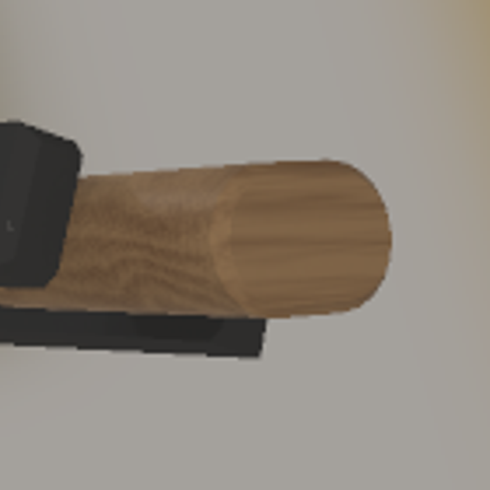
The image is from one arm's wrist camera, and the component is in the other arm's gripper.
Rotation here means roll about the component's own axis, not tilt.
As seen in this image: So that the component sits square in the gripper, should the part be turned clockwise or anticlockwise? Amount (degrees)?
Clockwise, 19 deg

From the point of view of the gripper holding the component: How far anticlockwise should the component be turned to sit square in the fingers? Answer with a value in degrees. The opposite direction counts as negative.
19

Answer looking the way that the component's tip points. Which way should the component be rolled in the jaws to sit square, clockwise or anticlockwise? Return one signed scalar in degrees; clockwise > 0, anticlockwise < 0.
-19

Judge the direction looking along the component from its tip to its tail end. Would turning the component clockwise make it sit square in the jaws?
Yes
